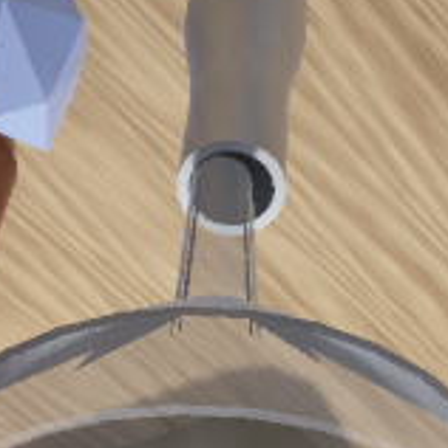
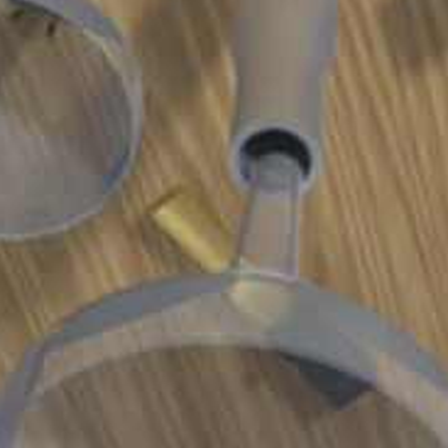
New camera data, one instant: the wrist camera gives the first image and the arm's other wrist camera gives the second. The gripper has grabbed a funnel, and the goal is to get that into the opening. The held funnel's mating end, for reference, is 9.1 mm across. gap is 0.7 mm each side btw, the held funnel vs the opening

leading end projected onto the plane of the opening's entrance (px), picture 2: (276, 172)
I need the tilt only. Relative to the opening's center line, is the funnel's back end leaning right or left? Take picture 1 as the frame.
right
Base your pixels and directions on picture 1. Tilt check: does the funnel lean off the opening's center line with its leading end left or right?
left
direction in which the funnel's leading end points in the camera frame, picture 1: [0.01, -0.69, 0.72]
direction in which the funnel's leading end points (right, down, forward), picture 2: [-0.01, -0.51, 0.86]
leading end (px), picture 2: (276, 176)
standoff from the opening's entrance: 1 mm
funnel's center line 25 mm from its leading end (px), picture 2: (262, 279)
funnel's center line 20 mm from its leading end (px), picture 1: (217, 278)
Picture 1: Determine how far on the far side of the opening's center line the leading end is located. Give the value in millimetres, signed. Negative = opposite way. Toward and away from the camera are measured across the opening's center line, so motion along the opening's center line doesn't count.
-1
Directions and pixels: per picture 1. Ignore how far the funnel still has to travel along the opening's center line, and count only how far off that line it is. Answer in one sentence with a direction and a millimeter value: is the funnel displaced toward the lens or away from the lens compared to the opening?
It is displaced 1 mm toward the lens.
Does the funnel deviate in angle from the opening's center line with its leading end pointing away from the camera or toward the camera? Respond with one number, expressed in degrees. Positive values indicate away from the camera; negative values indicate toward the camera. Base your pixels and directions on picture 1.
1
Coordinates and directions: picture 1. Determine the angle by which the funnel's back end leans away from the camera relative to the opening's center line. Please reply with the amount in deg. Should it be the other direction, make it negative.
-1
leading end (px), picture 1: (221, 183)
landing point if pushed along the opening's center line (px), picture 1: (222, 178)
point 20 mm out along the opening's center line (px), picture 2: (269, 239)
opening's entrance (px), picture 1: (231, 189)
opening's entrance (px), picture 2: (274, 160)
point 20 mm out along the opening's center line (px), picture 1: (222, 287)
